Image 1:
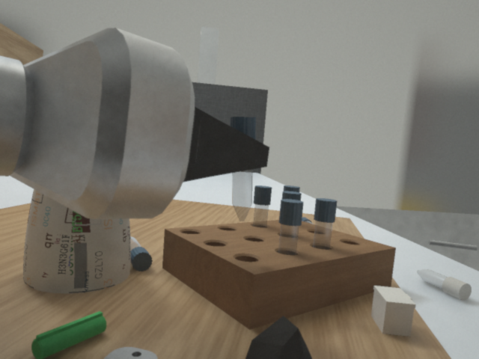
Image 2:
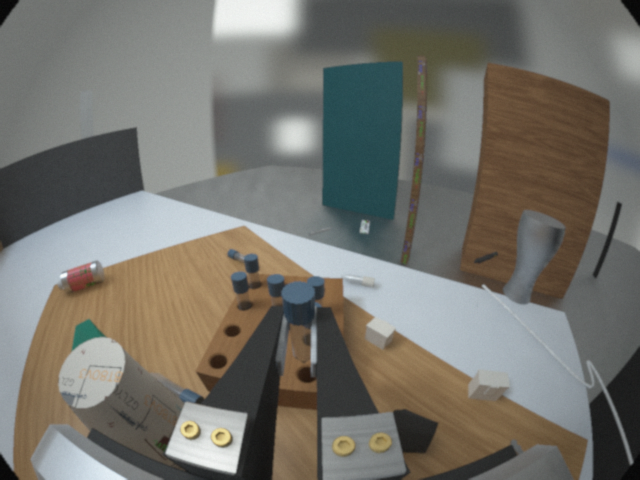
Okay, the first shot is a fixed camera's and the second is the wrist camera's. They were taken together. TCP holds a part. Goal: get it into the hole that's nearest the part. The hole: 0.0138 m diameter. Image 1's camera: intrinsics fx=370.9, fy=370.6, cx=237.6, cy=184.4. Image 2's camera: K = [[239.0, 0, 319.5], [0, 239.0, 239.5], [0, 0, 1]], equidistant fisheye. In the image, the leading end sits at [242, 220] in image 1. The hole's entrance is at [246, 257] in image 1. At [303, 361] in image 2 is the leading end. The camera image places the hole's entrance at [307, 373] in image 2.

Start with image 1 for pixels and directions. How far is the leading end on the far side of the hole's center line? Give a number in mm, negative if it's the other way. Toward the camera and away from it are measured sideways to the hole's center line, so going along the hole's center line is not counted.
-2
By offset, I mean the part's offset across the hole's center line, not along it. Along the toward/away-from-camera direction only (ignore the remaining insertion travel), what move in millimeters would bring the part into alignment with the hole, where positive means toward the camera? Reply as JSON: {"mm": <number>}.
{"mm": -2}
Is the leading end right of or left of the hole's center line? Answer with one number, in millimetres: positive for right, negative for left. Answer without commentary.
-5
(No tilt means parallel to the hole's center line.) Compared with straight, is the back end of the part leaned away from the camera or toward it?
Toward the camera
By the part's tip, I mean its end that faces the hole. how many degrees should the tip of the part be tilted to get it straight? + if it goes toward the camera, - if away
+4°
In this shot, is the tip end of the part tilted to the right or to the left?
It's tilted to the right.
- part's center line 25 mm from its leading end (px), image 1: [242, 177]
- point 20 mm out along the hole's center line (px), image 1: [249, 223]
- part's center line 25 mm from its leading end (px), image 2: [301, 337]
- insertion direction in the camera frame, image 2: [-0.01, 0.91, 0.42]
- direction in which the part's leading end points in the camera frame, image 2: [0.00, 0.86, 0.51]
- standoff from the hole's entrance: 22 mm
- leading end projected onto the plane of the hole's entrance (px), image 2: [305, 379]
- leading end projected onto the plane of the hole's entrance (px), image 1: [238, 258]
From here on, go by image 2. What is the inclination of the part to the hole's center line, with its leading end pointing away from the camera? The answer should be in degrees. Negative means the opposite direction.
6
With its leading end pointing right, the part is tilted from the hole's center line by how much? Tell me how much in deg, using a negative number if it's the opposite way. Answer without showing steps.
1
